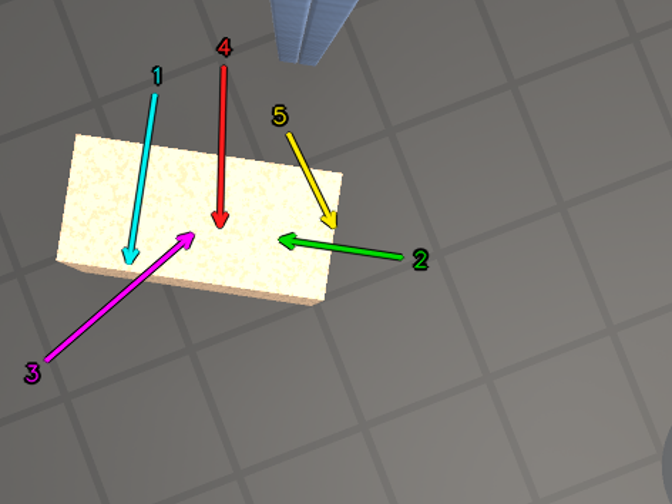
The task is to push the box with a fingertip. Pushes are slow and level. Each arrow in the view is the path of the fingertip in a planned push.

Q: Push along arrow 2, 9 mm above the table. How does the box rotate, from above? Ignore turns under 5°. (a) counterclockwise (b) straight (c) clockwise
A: b

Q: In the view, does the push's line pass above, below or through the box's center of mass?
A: Through it

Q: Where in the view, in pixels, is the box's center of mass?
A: [202, 226]

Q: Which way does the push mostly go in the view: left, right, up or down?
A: left
